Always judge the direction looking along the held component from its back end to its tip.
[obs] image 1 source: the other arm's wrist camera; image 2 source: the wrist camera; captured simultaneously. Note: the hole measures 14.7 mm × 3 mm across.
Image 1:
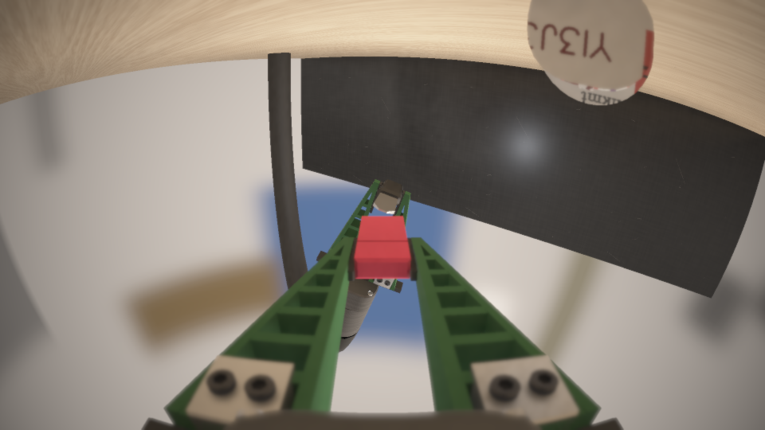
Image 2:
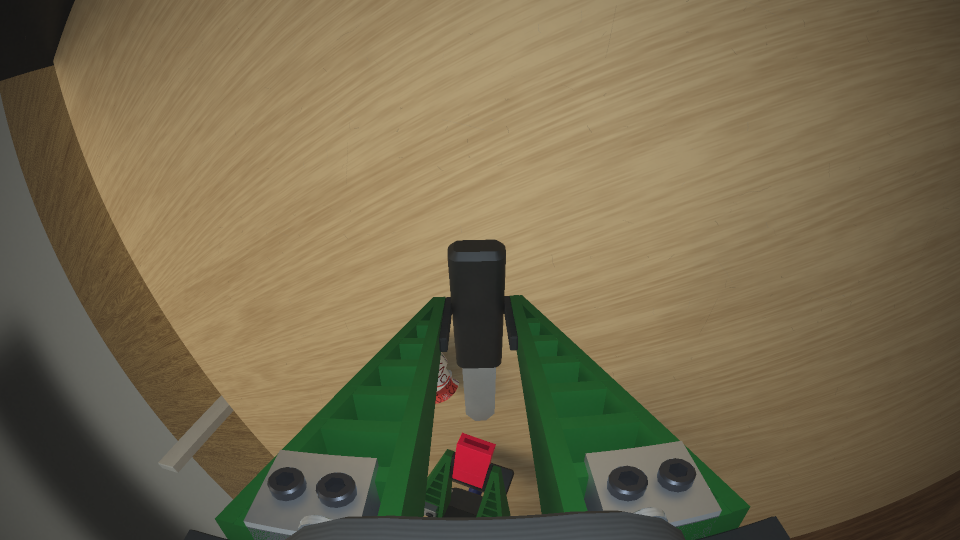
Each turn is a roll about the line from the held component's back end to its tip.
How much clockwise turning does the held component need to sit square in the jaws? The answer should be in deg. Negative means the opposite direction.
0
